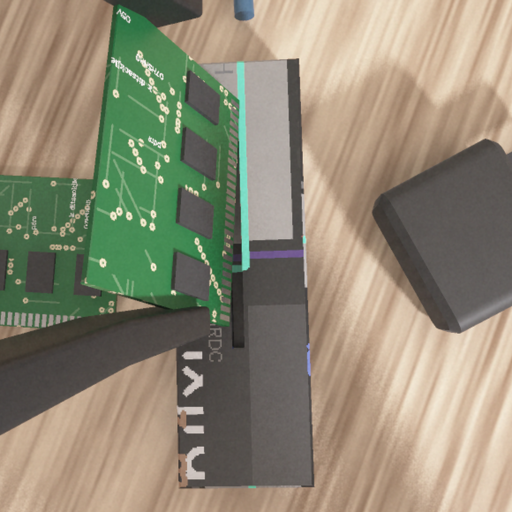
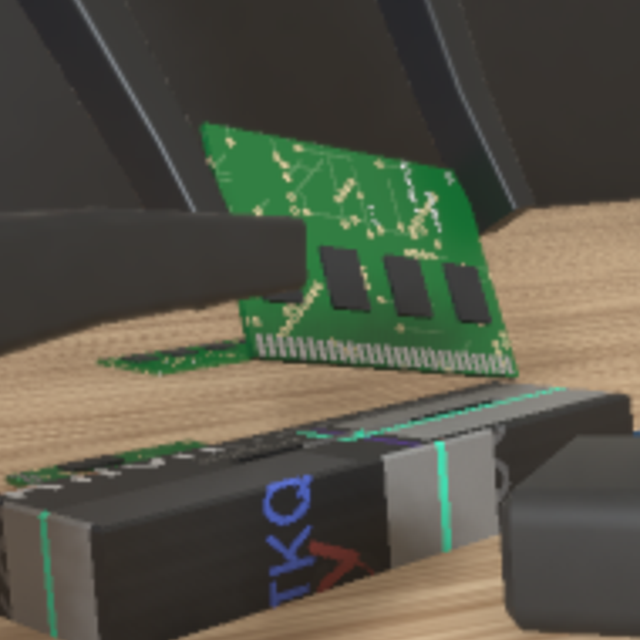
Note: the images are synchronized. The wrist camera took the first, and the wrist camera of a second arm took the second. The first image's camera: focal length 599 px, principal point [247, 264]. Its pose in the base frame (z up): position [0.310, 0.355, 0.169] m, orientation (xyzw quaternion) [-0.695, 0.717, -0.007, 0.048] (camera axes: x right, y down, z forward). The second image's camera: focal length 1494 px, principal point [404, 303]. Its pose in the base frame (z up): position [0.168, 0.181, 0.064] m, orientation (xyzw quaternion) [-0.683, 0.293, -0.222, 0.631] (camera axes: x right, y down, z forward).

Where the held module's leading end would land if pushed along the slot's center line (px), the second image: [398, 423]
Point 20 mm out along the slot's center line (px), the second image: [368, 309]
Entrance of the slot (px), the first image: [235, 232]
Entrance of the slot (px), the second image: [376, 428]
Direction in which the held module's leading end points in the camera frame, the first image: [0.53, 0.25, 0.81]
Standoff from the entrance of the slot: 0.0093 m
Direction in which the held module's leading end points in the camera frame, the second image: [0.23, 0.89, -0.40]
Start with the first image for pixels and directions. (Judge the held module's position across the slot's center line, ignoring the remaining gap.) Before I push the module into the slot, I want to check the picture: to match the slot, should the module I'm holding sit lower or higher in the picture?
lower
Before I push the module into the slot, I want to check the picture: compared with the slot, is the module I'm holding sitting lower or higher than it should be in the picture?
higher
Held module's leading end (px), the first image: [232, 208]
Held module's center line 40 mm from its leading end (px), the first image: [114, 137]
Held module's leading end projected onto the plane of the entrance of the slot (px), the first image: [235, 214]
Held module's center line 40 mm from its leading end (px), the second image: [342, 166]
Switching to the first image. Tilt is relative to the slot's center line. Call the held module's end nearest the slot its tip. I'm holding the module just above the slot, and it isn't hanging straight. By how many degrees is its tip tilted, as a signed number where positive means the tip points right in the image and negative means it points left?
29°
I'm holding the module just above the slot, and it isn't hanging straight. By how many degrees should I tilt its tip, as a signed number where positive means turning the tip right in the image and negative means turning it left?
-29°
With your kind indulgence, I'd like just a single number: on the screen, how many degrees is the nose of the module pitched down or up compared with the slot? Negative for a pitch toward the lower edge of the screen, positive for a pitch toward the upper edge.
-11°
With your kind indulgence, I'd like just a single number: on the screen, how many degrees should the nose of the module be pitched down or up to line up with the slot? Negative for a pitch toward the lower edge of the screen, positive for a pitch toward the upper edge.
+11°
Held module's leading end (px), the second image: [394, 369]
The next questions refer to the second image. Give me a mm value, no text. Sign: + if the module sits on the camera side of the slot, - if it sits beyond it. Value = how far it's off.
-2.9
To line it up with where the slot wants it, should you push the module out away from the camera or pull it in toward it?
Pull in
